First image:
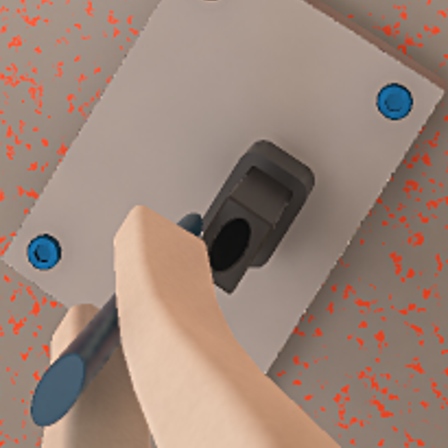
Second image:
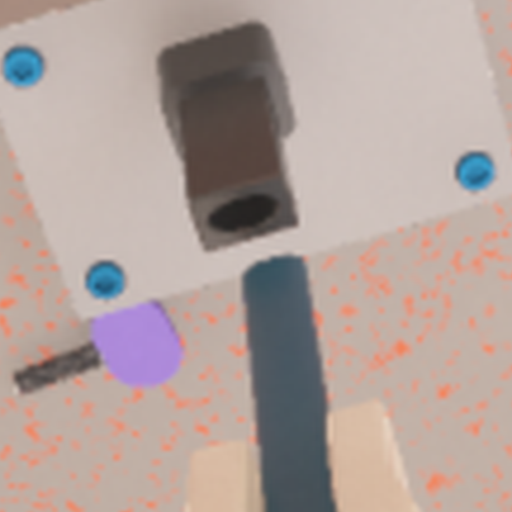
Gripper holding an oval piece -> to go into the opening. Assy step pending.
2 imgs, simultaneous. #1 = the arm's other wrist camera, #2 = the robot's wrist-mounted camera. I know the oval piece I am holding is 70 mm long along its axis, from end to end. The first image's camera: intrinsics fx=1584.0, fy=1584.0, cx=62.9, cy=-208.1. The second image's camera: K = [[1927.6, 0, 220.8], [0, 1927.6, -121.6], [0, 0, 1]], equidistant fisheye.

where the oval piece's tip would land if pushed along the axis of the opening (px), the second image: (270, 250)
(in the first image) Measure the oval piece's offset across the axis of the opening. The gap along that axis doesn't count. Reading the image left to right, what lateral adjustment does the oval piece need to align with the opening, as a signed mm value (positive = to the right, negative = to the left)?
+5.3 mm
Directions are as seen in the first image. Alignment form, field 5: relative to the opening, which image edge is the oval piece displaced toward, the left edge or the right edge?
Left edge
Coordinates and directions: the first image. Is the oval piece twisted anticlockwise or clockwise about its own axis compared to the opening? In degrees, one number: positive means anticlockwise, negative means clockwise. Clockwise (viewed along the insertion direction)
0
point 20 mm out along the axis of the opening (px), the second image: (258, 312)
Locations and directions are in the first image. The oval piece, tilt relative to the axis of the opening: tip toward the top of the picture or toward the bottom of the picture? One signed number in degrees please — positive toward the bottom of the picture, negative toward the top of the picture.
1
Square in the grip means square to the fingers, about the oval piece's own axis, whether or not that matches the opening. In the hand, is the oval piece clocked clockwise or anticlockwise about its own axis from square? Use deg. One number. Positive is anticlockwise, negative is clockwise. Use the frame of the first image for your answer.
0
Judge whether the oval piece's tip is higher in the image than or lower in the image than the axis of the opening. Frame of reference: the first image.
higher
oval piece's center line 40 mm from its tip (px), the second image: (302, 494)
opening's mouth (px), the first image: (229, 245)
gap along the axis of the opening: 4.1 mm
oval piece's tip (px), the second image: (273, 269)
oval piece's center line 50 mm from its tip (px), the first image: (105, 333)
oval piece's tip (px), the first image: (184, 237)
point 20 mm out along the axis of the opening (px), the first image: (204, 280)
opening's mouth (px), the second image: (243, 214)
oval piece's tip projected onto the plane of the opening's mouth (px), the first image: (189, 231)
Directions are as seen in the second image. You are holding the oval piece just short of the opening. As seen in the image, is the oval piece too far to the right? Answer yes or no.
Yes
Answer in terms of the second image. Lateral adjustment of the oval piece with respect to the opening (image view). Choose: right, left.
Left
